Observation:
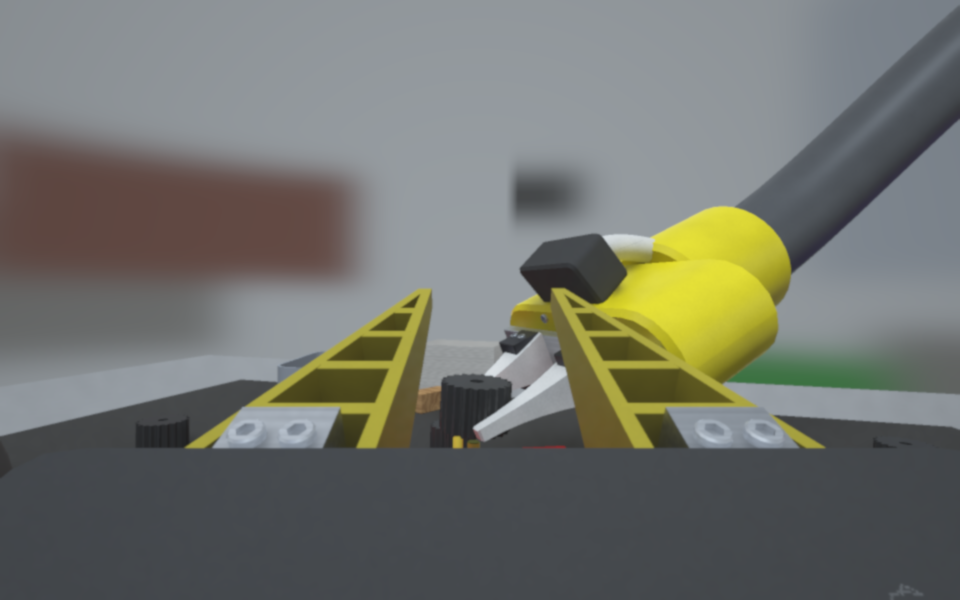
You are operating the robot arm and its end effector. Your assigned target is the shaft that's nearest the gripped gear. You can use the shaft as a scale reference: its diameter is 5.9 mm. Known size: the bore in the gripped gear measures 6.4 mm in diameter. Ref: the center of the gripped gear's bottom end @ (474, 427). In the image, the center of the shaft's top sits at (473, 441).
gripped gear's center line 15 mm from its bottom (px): (476, 395)
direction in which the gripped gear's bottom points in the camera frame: [-0.06, 1.00, 0.05]
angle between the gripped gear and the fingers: 64°
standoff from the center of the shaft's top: 7.6 mm
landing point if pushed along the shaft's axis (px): (474, 444)

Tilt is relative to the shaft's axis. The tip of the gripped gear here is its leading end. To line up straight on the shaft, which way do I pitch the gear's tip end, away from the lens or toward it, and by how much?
Toward the lens, 2°

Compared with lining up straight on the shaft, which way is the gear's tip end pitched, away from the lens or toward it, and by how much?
Away from the lens, 2°

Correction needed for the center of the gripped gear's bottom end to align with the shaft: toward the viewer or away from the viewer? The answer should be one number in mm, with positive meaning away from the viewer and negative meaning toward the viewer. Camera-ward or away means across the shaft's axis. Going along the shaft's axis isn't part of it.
4.2

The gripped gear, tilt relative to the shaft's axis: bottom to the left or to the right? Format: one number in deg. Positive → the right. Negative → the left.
-2
